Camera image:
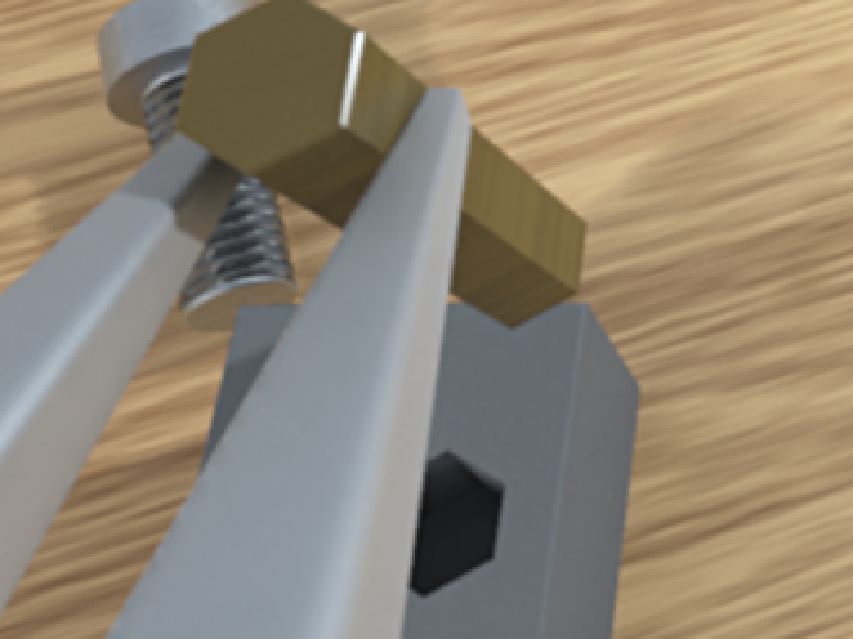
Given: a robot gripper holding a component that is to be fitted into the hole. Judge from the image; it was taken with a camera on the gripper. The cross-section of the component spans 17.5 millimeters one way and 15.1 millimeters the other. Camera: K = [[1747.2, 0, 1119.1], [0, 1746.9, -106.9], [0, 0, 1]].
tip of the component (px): [522, 259]
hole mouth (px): [436, 522]
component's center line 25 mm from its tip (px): [448, 206]
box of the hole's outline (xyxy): [367, 453, 504, 593]
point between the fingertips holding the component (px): [351, 102]
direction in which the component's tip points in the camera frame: [0.02, 0.42, 0.91]
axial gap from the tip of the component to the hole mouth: 17.4 mm
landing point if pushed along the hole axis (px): [553, 304]
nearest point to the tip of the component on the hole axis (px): [394, 489]

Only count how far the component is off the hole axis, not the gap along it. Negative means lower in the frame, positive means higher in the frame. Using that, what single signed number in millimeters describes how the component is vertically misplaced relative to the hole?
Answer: +27.7 mm

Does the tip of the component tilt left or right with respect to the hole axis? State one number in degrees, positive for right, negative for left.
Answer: +4

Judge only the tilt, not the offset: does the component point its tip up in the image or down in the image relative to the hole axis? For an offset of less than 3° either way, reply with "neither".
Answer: up
